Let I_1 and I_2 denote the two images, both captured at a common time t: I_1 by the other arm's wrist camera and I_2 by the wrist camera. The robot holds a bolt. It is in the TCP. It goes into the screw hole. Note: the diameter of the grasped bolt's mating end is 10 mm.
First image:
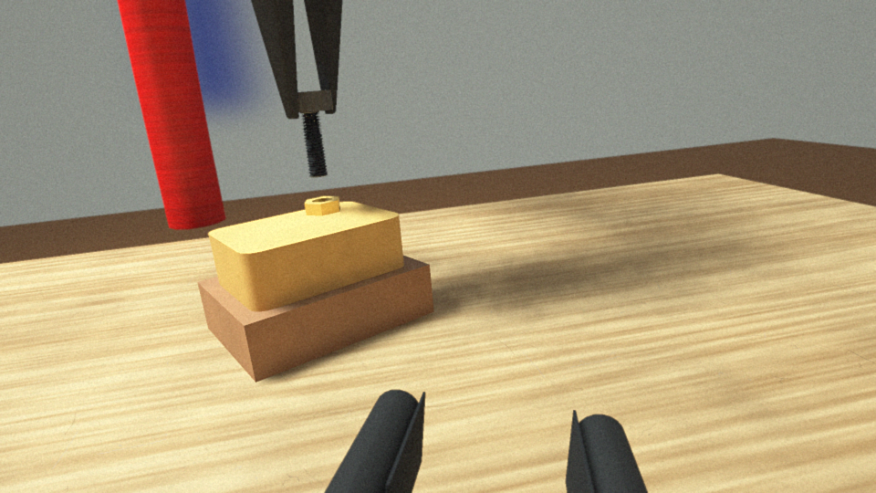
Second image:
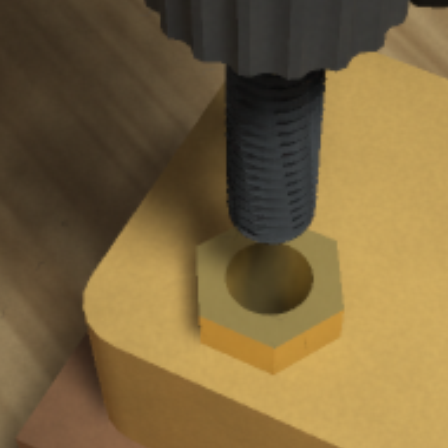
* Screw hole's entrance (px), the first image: (322, 200)
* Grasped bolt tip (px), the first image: (318, 175)
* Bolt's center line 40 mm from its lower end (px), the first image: (307, 97)
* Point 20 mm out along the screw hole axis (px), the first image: (316, 162)
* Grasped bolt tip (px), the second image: (271, 210)
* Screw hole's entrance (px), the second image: (269, 277)
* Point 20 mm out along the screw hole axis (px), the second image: (272, 173)
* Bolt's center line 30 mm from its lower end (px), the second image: (277, 5)
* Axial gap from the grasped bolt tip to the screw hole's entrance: 13 mm
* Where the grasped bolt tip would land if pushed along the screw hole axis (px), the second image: (269, 276)
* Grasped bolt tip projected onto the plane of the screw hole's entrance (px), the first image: (322, 200)

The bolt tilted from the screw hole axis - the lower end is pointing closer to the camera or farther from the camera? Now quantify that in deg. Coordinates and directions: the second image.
Closer, 1 degree
